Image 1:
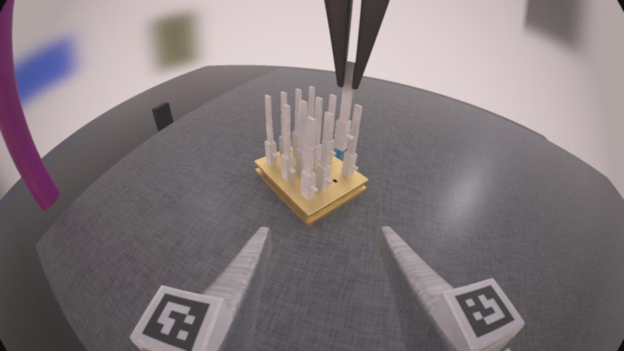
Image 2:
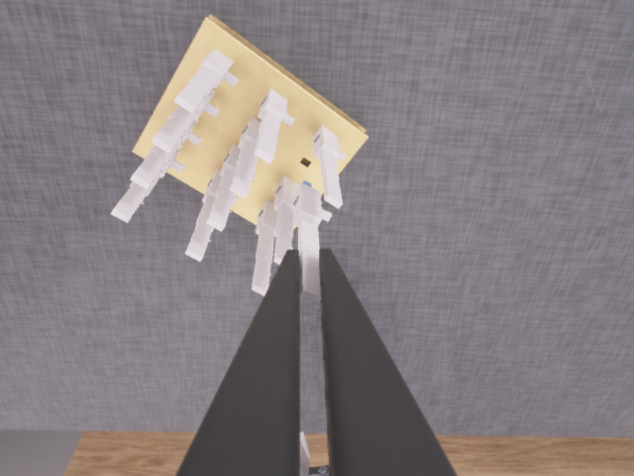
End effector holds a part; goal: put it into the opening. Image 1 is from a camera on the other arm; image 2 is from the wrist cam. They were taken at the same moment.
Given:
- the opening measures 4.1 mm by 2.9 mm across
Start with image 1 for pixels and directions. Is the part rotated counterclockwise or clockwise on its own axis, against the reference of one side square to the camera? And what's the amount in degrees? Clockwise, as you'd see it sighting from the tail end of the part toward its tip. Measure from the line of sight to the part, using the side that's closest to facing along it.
Hard to tell from this view: somewhere between 61° clockwise and 26° counterclockwise. I'd look again from closer, or from another side.
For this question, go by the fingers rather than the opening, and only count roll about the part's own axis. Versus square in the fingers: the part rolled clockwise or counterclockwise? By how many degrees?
Hard to tell from this view: somewhere between 55° clockwise and 22° clockwise. I'd look again from closer, or from another side.
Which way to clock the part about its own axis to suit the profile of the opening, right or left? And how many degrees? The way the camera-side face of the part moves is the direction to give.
Can't tell exactly from this view: somewhere between 14° left and 18° right. A closer look or another angle would help.
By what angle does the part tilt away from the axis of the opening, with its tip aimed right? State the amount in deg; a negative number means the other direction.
0
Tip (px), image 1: (338,158)
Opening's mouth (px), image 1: (335,180)
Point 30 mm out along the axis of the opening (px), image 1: (339,151)
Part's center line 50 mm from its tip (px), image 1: (347,97)
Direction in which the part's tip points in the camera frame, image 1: [-0.05, 0.77, 0.63]
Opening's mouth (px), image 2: (305,162)
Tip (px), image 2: (306,183)
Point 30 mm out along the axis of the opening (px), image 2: (306,190)
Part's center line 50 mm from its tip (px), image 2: (308,248)
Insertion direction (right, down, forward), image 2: [-0.03, -0.52, 0.85]
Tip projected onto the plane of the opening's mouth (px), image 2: (306,162)
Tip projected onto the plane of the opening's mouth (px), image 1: (335,181)
